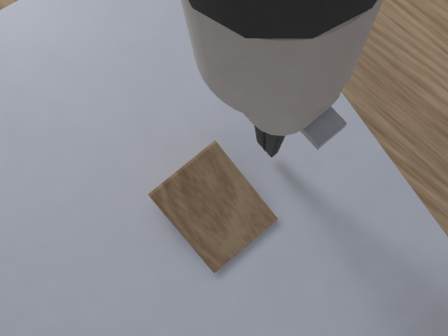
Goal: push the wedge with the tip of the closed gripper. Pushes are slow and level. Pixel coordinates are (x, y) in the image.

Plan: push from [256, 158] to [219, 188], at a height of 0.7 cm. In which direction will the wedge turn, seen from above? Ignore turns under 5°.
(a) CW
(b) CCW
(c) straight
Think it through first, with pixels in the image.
In the image, it goes mostly left.
The center of mass is at [207, 199].
The push's line passes through the center of mass.
Pushing left, through the center of mass, slides it with almost no turn.
Answer: c
